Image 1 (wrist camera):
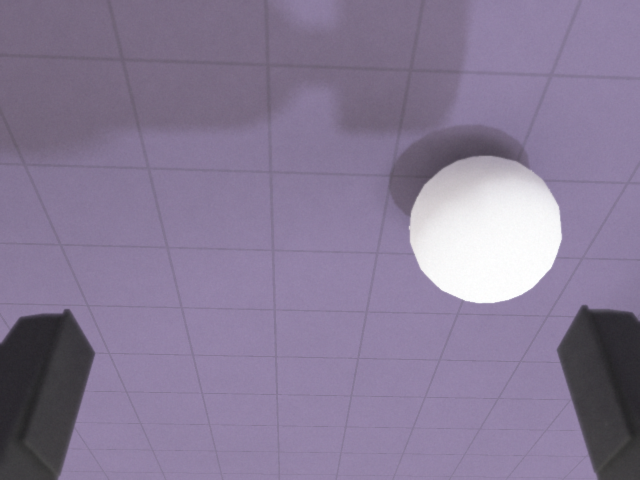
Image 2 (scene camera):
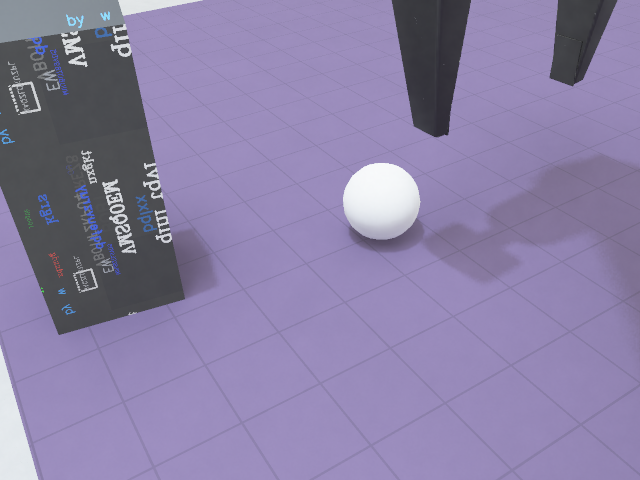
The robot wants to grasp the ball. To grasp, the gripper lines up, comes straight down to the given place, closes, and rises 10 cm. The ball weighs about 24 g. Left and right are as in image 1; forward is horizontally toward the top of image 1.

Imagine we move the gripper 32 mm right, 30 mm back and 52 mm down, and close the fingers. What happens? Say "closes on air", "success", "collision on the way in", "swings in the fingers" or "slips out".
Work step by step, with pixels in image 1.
Open fingertips: (280, 231) and (594, 228)
Their height above the table: 26 mm
Way in: clear.
The fingers overlap it by 16 mm from their tips.
Width at the pads: 40 mm
Once gripped, the pads press on it about 10° from head-on.
Weight: about 24 g
Center of mass: (483, 229), 5 mm horizontally from the middle of where it's gripped
The pads can hold that.
Answer: success

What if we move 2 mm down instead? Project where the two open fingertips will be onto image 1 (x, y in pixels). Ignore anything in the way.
(85, 323) and (565, 320)
